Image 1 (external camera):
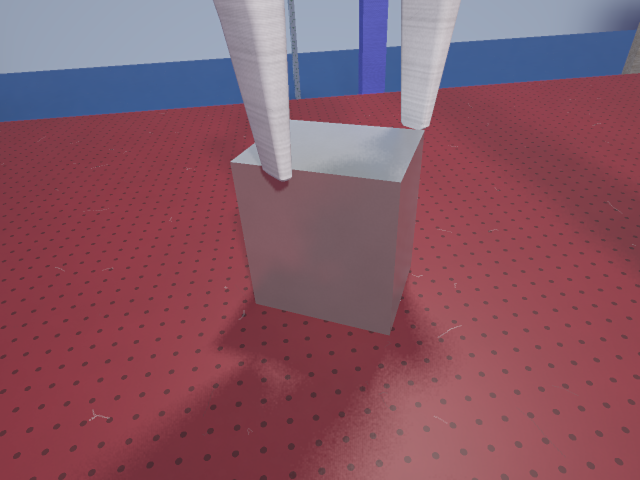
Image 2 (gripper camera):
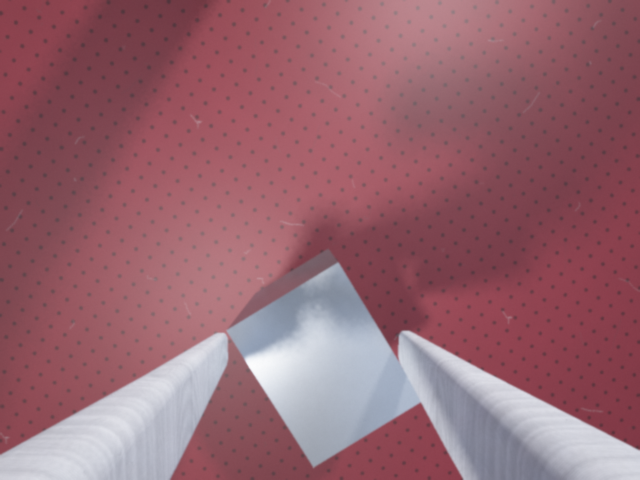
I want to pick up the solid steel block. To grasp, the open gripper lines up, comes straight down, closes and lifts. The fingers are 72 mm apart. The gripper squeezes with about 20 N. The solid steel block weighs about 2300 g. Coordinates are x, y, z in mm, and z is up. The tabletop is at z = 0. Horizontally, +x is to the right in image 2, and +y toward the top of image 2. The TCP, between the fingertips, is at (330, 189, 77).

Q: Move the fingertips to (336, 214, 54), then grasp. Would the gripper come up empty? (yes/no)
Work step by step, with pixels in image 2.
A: Open fingertips: (252, 279) and (400, 278)
Their height above the table: 54 mm
Way in: clear.
The fingers overlap it by 24 mm from their tips.
They meet a corner or a slope.
That's too steep for friction to hold.
Answer: yes
